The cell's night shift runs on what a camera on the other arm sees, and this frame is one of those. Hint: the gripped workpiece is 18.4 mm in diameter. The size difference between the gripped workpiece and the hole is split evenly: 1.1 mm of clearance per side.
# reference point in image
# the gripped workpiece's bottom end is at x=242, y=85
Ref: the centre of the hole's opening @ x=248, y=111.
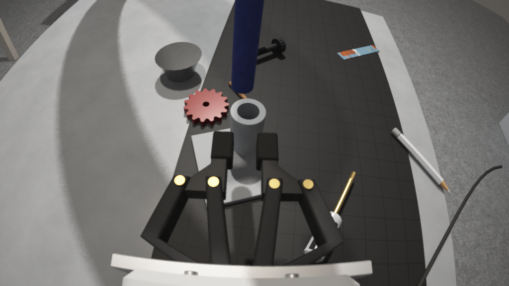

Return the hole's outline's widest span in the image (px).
23 px

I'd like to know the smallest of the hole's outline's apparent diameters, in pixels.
17 px

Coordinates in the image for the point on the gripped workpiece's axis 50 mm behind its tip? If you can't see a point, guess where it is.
x=246, y=33

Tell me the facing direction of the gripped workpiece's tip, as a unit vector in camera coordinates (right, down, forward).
[-0.08, 0.57, 0.82]

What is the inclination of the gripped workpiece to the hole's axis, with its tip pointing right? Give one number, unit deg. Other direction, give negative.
0

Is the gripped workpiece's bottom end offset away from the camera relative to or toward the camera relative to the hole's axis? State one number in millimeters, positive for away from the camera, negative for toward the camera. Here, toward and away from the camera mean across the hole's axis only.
-3.7

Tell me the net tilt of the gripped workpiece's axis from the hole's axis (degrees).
1°
